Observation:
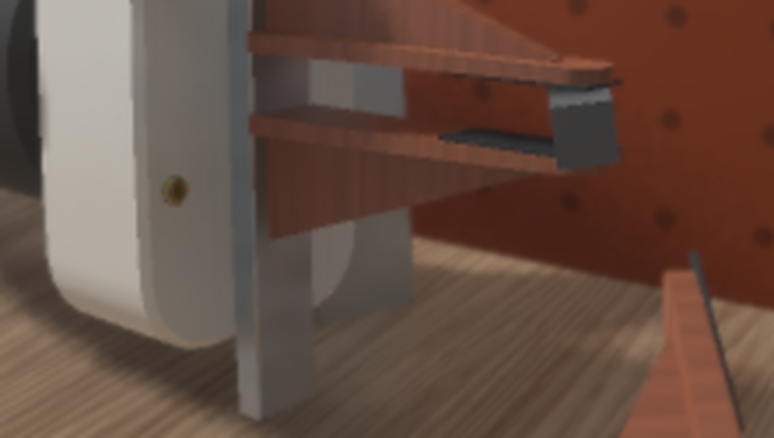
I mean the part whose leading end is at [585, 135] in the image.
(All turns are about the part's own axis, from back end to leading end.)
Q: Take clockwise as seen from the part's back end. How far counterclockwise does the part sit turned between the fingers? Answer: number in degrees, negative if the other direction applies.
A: -9
